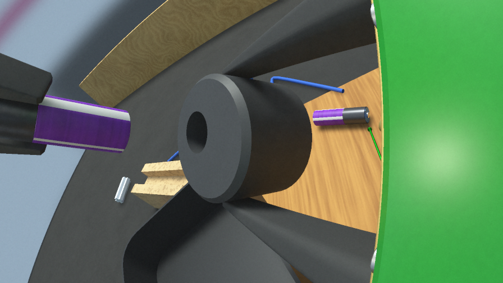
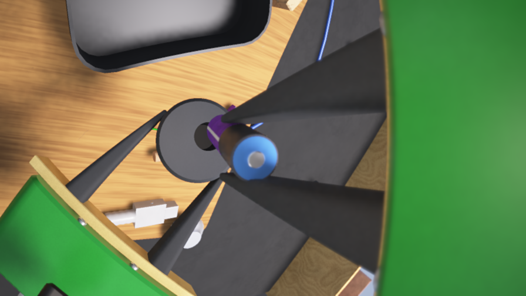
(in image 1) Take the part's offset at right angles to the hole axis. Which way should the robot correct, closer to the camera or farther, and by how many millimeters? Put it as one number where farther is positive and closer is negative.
-3.8 mm
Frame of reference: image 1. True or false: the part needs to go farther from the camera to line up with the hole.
False
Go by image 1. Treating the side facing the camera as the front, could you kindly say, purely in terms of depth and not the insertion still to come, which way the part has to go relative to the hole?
Toward the front
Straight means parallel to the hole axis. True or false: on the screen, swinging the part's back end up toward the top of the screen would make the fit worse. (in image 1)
True
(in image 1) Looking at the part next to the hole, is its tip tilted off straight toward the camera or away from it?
Its tip is tilted off away from the camera.
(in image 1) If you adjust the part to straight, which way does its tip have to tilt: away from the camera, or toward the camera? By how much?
Toward the camera, 7 degrees
